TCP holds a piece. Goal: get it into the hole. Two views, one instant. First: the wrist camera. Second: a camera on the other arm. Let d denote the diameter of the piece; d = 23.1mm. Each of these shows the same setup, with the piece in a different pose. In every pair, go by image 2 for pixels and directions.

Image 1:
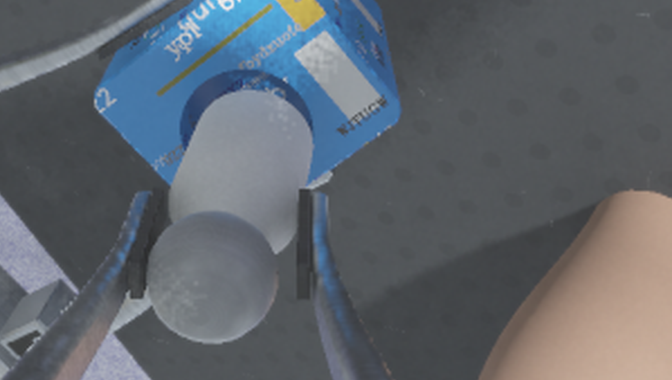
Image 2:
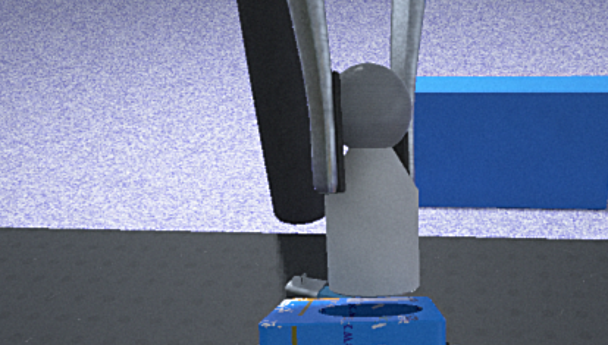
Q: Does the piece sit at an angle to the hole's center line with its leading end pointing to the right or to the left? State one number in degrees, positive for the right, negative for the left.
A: 0
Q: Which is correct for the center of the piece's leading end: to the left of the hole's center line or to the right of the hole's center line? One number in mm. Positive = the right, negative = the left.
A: 1
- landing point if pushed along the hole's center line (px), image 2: (374, 308)
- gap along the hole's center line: 5 mm

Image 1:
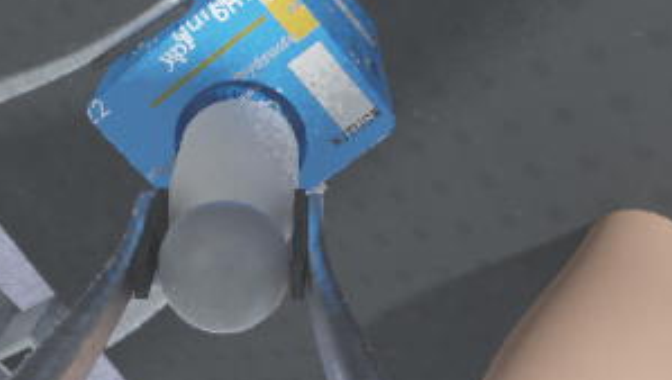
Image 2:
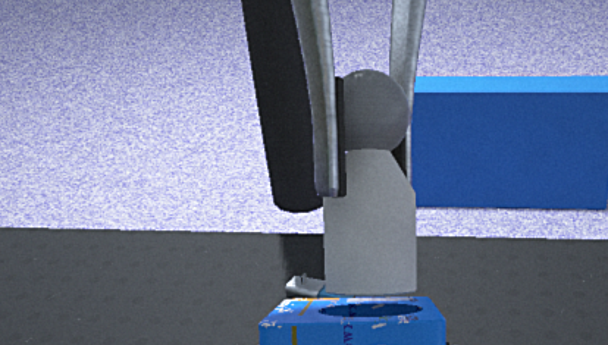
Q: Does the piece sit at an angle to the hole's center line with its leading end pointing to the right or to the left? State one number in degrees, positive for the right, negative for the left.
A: 0
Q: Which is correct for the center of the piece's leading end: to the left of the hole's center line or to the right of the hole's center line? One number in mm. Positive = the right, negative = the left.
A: 0
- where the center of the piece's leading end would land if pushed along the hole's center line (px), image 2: (371, 309)
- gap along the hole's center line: 5 mm

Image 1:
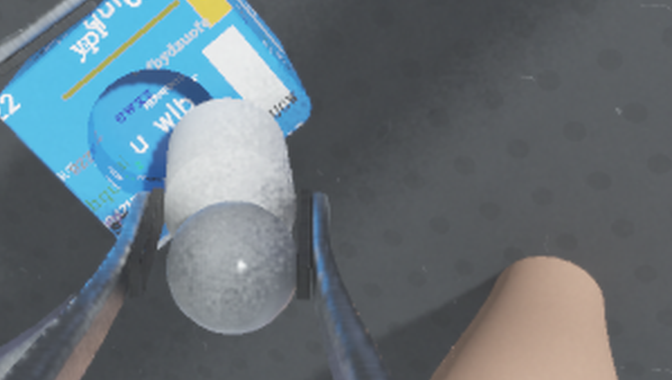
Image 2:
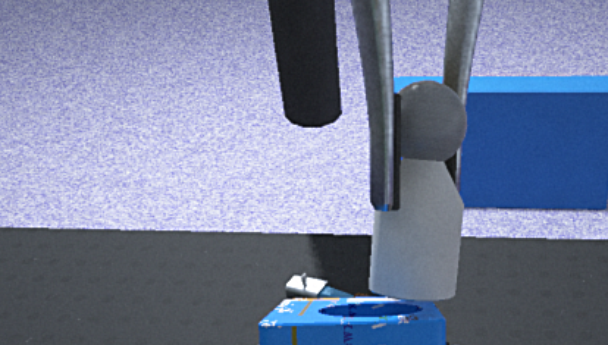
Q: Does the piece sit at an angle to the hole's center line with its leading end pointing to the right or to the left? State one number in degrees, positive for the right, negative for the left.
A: -5
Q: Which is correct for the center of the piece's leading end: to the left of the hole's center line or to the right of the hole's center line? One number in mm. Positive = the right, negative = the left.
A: 11
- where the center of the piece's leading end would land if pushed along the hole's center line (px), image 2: (412, 304)
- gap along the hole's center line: 3 mm

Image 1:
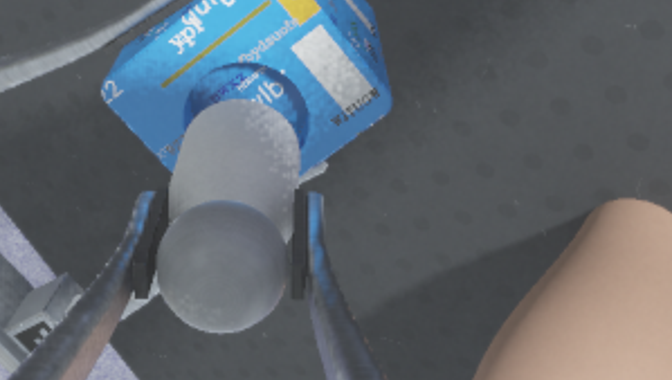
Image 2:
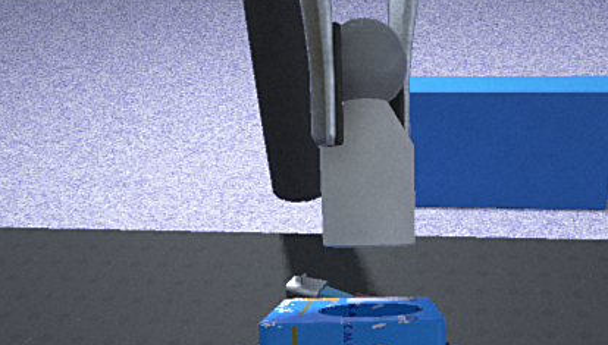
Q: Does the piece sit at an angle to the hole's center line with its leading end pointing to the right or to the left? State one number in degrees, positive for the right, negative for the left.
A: 0
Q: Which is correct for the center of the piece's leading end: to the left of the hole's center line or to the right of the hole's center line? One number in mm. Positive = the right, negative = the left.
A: 0
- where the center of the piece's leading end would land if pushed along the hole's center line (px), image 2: (370, 309)
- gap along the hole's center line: 16 mm

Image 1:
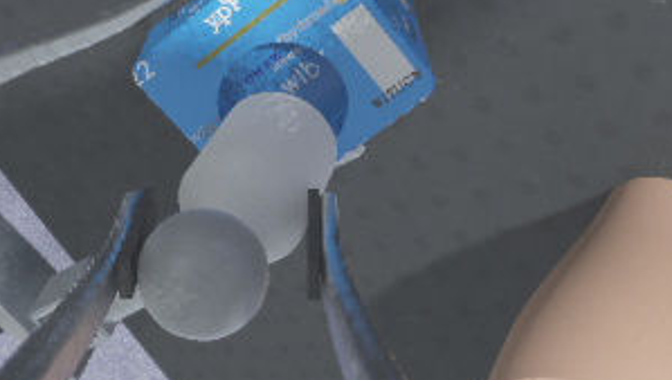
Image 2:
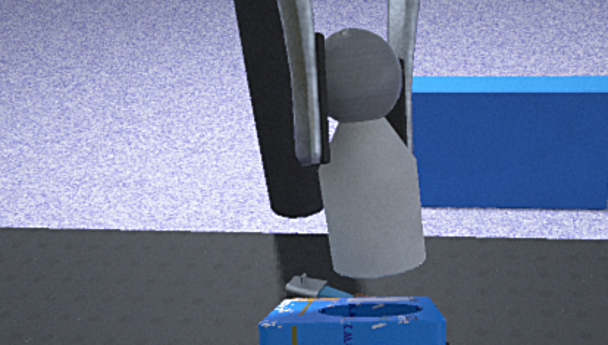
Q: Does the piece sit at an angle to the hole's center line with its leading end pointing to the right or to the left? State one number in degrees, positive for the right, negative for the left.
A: 6
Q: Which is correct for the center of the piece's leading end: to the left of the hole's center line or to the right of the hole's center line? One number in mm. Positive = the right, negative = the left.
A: 3
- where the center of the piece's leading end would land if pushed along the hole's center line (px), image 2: (380, 310)
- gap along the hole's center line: 12 mm

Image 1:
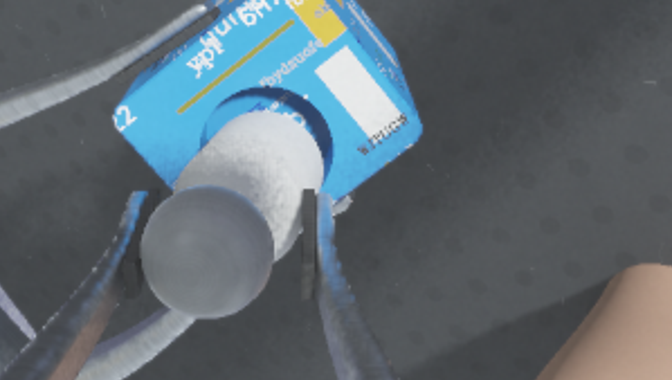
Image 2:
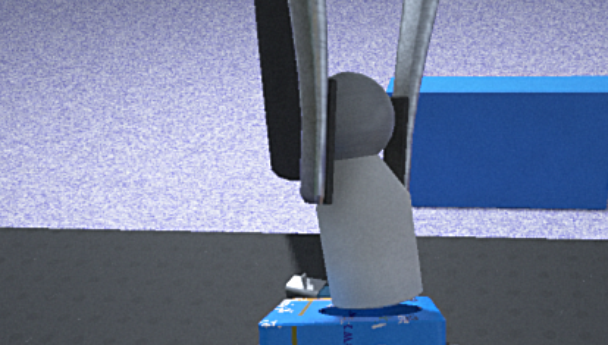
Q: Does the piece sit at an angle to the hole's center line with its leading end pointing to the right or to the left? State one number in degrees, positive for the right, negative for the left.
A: 7
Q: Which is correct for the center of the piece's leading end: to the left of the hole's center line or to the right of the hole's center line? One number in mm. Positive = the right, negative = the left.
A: 2
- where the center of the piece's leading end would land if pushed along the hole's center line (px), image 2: (377, 310)
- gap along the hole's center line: 3 mm
